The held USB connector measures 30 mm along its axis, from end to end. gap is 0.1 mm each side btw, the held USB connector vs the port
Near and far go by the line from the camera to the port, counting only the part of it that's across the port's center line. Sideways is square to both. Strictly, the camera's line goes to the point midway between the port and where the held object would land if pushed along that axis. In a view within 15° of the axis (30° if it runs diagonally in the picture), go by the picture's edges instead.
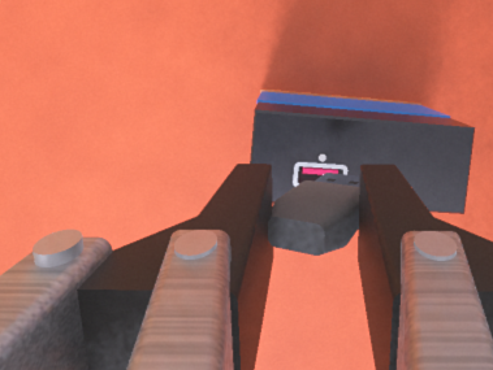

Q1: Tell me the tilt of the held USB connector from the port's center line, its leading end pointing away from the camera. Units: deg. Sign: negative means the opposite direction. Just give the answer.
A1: 13

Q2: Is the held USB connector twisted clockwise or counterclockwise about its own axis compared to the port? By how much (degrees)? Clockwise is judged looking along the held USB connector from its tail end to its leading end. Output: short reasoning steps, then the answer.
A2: Across its leading end, its midline runs from x=326, y=181 to x=374, y=187
Matched to the port, that would run from x=326, y=178 to x=374, y=189
So it's rolled about 6° counterclockwise
Answer: Counterclockwise, 6°

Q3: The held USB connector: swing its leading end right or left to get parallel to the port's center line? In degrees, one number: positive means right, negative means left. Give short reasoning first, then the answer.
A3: Leading end at x=349, y=184
20 mm back along its center line: x=318, y=214
If it were straight, that would be at x=368, y=220
The difference has a component of 44.6 px left
At about 5.38 px/mm, that's 44.6 / 5.38 = 8.3 mm
Its tail end leans asin(8.3 / 20) = 25° that way, so its leading end points right
Answer: -25
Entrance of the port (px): x=320, y=176
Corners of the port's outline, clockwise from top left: x=298, y=166, x=343, y=169, x=341, y=186, x=297, y=183
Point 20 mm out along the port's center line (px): x=329, y=205
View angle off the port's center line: 19°
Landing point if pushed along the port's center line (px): x=341, y=167
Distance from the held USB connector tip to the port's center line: 6.1 mm
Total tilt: 27°
